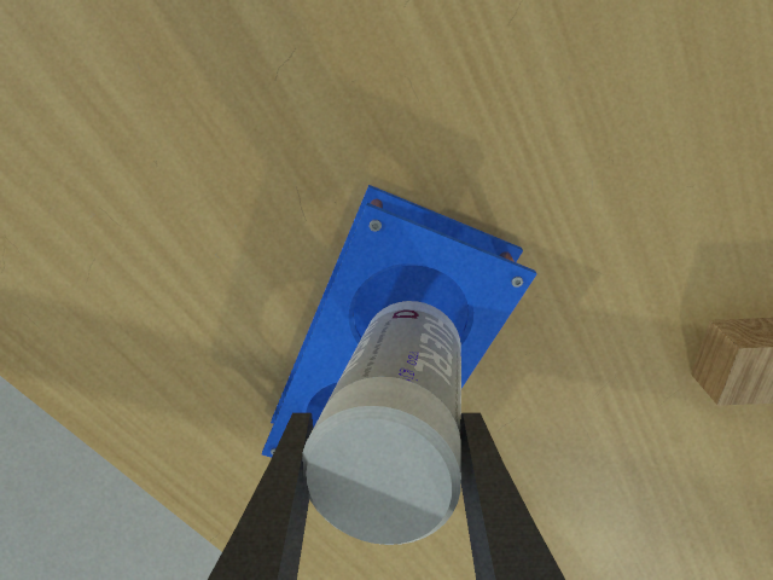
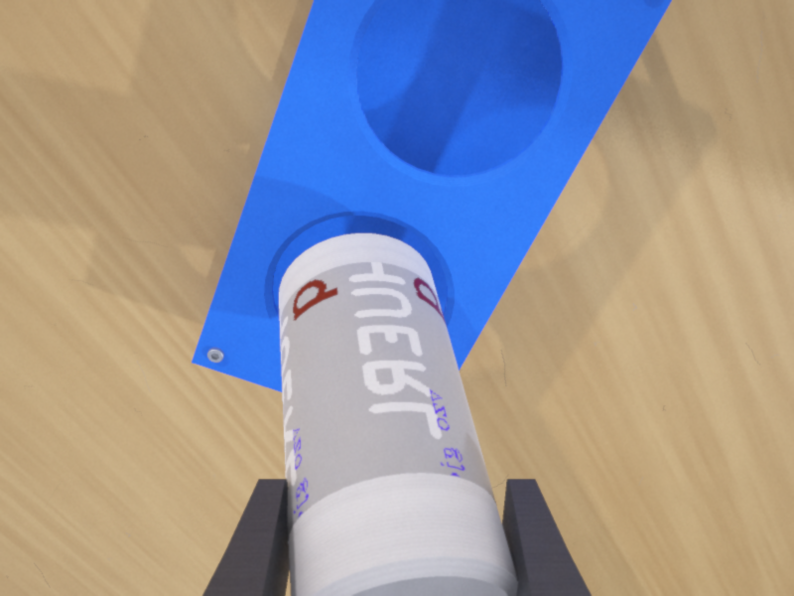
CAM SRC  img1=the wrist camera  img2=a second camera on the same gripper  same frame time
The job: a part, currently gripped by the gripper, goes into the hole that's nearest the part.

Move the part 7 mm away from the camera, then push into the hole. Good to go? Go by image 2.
Not yet. Tilt the part's tail end 10° left and 12° toward the camera, pivoting on its leading end. Then make that move, and guide it straight in.
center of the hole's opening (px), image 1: (411, 318)
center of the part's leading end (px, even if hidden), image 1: (412, 345)
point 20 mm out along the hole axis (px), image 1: (413, 349)
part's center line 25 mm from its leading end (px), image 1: (405, 374)
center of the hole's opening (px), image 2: (359, 299)
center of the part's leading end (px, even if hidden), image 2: (356, 289)
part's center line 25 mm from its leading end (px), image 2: (368, 365)
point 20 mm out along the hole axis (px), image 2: (355, 342)
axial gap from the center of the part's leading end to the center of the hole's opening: 8 mm
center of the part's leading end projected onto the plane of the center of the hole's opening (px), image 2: (357, 274)
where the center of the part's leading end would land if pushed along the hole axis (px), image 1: (411, 334)
